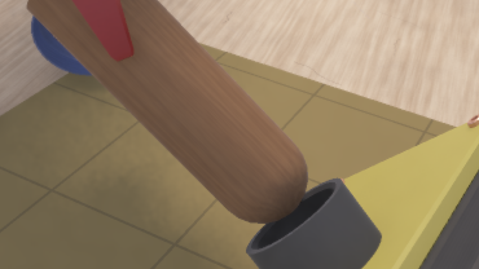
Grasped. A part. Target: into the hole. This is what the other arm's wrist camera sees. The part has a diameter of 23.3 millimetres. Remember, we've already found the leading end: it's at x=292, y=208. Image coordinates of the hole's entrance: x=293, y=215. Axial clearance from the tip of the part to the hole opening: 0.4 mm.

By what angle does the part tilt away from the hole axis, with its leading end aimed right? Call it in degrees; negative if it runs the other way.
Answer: 7
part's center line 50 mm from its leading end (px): x=149, y=61
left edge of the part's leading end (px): x=286, y=215
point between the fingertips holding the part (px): x=138, y=56
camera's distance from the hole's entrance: 16.4 cm
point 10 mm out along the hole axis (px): x=268, y=182
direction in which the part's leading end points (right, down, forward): [0.68, 0.72, 0.15]
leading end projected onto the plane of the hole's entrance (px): x=293, y=210
